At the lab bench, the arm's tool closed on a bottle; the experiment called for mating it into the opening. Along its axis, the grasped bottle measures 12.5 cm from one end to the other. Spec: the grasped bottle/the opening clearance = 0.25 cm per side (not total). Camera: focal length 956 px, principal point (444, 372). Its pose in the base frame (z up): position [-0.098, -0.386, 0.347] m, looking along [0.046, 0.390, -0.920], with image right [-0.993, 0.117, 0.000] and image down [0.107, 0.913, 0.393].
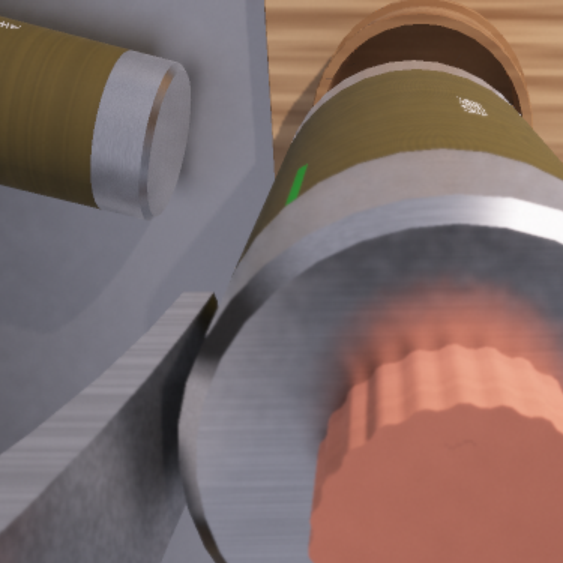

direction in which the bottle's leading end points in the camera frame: [-0.06, -0.40, 0.91]
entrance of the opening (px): (422, 130)
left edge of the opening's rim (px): (321, 130)

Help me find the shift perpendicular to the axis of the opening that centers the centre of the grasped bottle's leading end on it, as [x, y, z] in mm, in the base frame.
[0.3, 0.7, 0.0]

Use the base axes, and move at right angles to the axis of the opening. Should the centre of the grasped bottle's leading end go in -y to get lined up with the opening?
no
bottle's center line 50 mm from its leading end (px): (425, 269)

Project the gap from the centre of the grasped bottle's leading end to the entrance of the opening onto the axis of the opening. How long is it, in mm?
Hard to tell from nearly end-on: roughly 70 to 99 mm. A look from the side would settle it.
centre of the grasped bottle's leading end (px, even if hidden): (413, 194)

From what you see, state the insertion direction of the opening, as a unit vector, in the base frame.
[0.00, 0.00, -1.00]

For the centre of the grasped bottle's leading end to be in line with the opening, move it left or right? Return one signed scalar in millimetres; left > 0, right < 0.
0.2

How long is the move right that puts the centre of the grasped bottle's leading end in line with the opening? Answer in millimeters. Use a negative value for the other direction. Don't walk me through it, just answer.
-0.2

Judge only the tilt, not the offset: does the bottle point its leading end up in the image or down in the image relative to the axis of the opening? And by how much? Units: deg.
up, 1°

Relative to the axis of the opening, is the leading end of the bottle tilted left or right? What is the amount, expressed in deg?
left, 4°

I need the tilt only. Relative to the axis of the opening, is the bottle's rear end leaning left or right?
right

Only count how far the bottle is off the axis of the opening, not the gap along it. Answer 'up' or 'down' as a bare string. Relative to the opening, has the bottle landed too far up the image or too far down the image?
up
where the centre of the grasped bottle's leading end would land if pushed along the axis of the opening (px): (422, 128)
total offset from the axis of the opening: 0.7 mm
